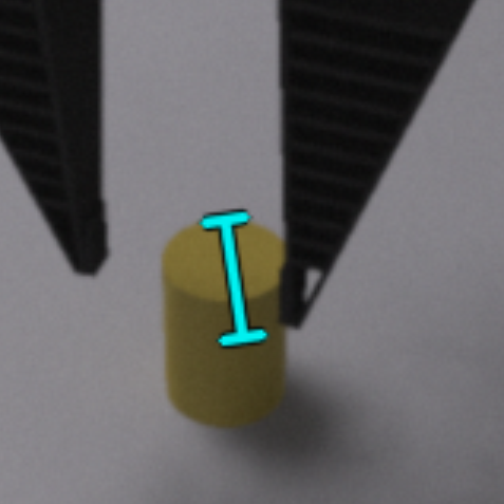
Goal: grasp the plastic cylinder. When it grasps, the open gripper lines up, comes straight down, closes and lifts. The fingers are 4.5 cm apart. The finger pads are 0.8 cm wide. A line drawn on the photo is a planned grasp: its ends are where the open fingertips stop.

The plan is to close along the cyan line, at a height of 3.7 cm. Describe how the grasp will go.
It's held firmly, and lifts cleanly.
